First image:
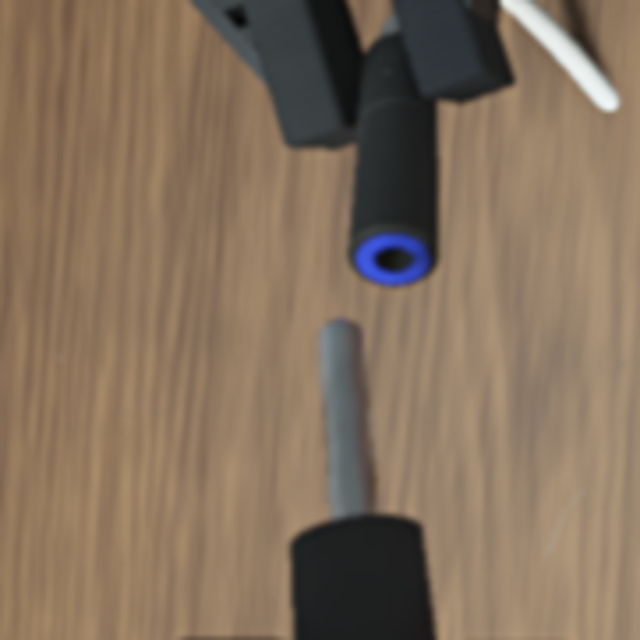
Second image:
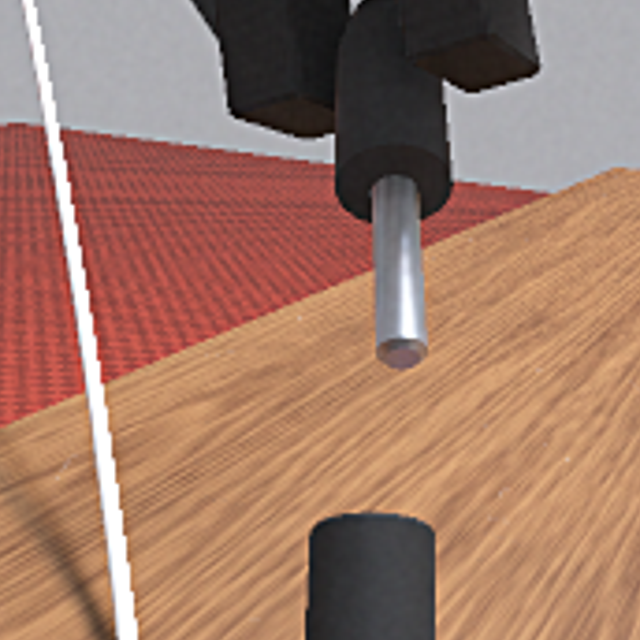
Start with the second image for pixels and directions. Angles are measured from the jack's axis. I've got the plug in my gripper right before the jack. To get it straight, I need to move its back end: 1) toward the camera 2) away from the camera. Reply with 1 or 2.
1

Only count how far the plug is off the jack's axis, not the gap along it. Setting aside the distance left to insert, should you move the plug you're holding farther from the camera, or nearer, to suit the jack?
Farther

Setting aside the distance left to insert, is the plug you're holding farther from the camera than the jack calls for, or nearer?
Nearer

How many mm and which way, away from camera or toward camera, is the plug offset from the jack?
5.4 mm toward the camera.

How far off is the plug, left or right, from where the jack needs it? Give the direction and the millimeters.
2.0 mm right

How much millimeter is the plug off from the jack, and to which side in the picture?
2.0 mm to the right

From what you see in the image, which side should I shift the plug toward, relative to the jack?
The left

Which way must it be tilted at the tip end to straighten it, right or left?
left

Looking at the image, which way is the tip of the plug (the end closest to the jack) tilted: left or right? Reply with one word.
right
